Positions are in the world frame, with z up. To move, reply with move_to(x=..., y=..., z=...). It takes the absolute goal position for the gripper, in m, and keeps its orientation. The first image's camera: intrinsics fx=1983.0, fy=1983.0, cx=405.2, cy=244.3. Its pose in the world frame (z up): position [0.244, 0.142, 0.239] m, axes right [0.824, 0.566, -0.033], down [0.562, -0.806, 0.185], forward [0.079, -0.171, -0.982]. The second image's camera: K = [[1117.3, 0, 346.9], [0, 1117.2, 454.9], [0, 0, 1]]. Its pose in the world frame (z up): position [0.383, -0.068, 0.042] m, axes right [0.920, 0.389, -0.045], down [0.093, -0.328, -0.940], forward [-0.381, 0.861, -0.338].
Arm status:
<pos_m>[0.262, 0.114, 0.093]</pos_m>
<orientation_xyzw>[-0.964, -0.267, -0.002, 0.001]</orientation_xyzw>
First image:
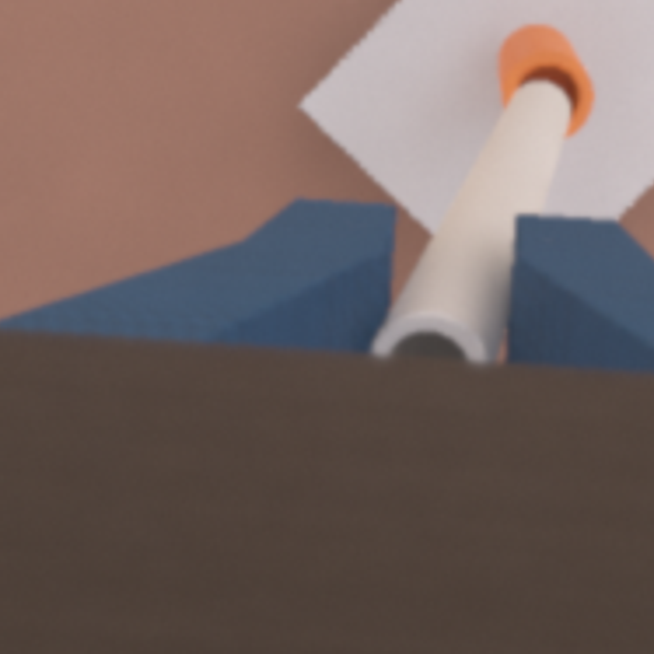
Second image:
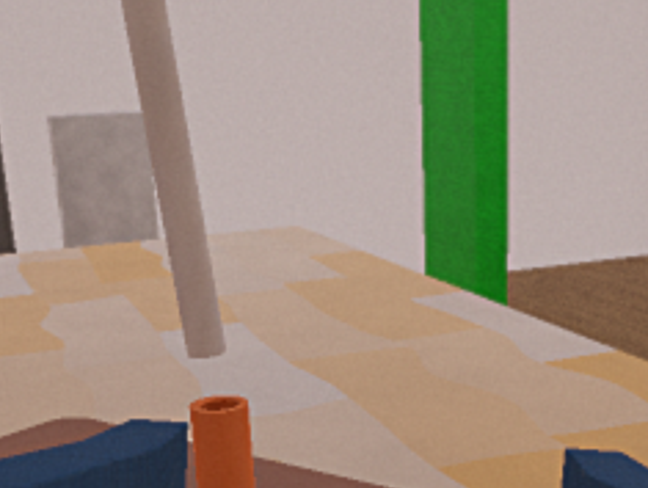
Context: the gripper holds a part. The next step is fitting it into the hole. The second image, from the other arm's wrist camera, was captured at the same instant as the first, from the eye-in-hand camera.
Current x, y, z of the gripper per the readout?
[0.262, 0.114, 0.093]
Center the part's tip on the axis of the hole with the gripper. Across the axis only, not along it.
move_to(x=0.263, y=0.115, z=0.093)
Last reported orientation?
[-0.964, -0.267, -0.002, 0.001]
